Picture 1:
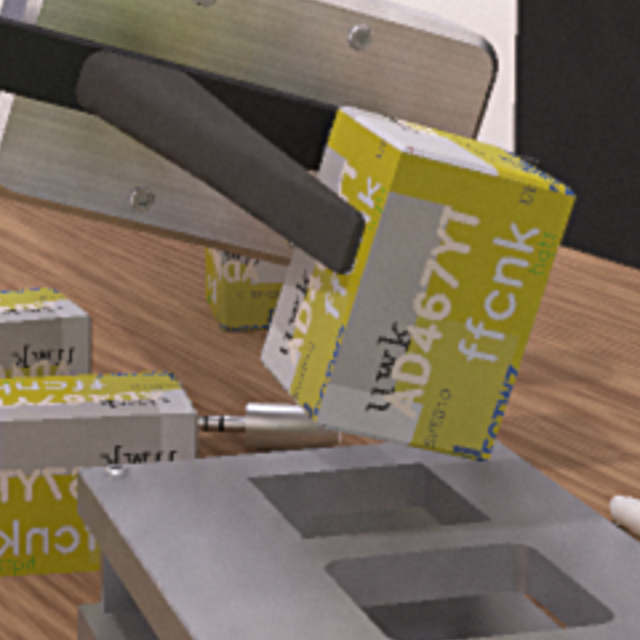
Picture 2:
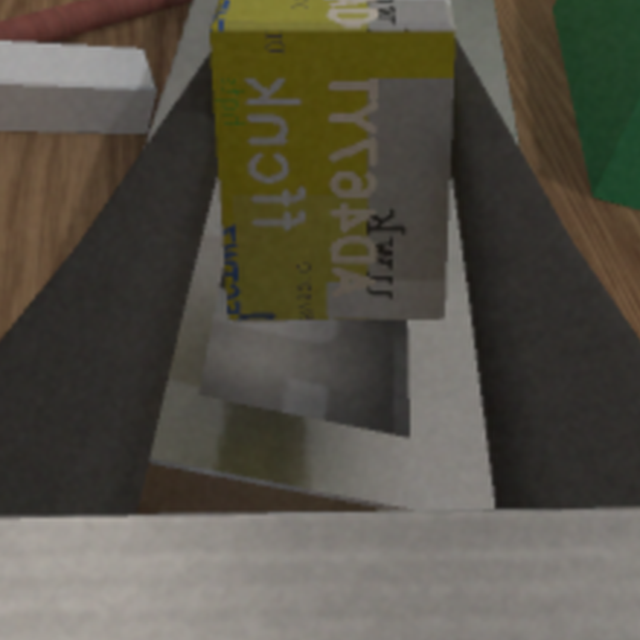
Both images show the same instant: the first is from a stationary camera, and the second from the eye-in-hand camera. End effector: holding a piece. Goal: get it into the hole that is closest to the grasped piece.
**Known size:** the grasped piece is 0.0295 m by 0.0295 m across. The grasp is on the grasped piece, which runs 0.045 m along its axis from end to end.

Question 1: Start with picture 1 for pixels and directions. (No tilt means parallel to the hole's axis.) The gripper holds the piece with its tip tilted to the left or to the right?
The tip is tilted to the left.
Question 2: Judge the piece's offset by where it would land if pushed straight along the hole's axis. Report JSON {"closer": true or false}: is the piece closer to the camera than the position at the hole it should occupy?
{"closer": true}
